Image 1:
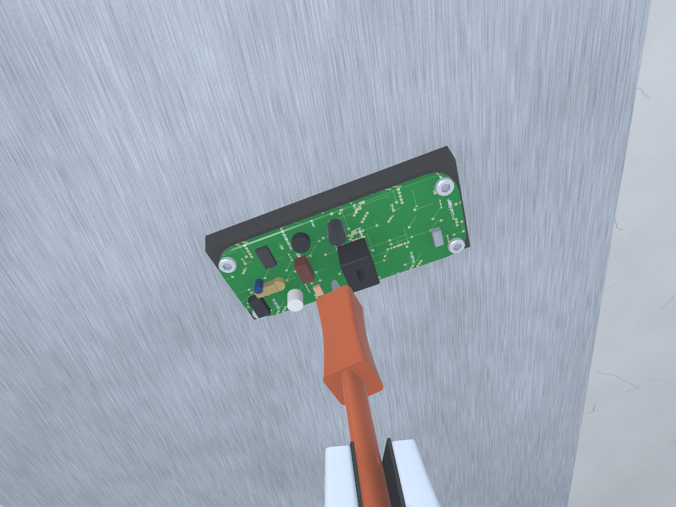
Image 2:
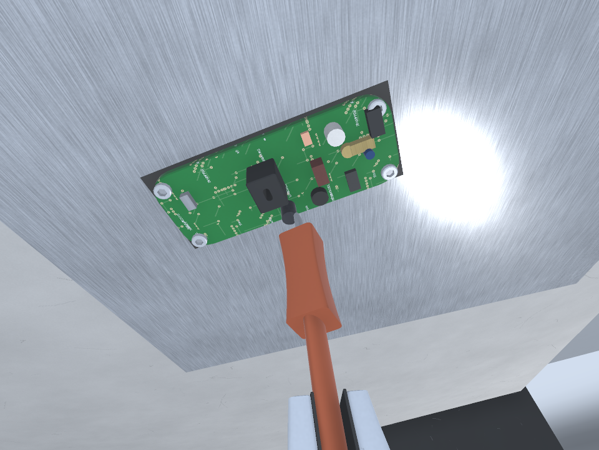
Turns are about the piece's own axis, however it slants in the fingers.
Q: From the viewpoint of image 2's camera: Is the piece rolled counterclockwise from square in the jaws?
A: Yes
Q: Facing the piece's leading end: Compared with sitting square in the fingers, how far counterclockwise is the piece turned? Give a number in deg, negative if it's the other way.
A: -28
